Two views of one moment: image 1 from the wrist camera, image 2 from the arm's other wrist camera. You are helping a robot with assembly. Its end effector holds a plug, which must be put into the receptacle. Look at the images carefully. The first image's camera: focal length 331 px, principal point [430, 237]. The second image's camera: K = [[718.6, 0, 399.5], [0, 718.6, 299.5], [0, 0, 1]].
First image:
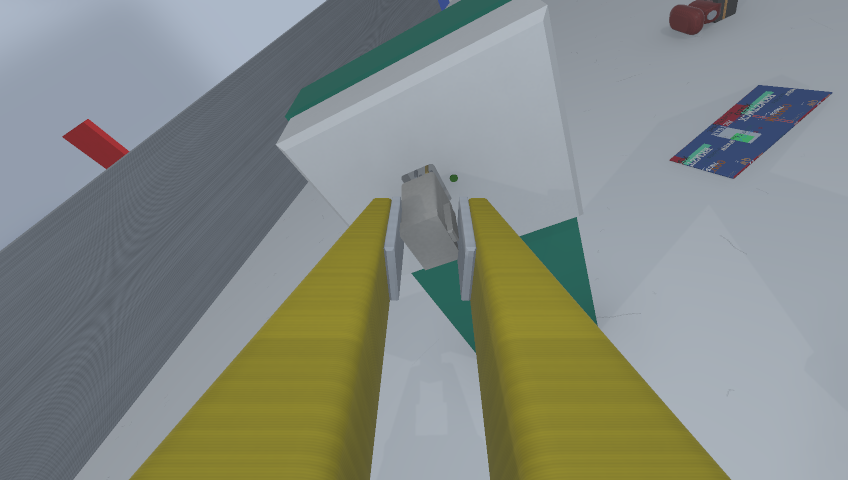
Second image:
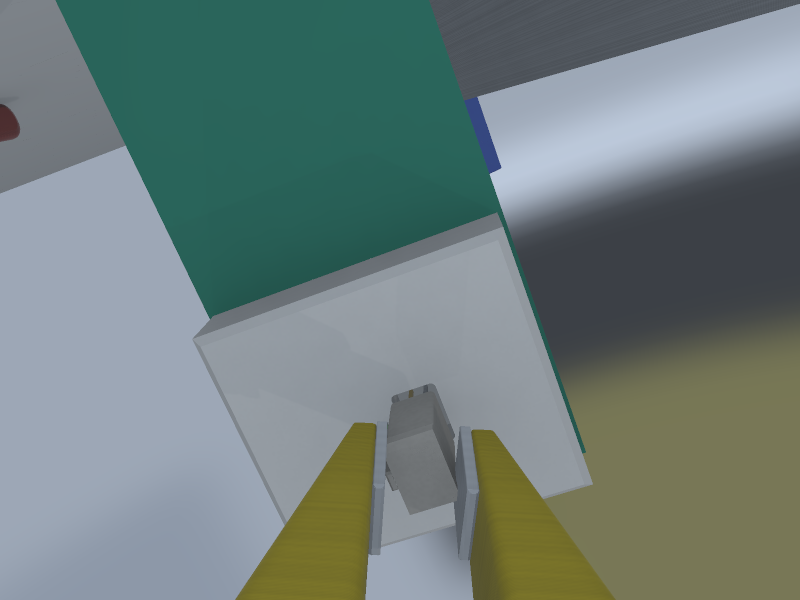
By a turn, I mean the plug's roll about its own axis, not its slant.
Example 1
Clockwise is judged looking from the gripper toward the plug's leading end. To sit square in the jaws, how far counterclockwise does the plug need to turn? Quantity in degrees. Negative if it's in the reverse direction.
-25
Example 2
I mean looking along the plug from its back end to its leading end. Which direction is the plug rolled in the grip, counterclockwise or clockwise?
counterclockwise
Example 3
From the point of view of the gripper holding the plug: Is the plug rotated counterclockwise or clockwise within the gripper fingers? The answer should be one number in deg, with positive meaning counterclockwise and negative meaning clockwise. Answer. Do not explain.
25
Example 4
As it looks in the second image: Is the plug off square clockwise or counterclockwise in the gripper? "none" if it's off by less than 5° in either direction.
counterclockwise
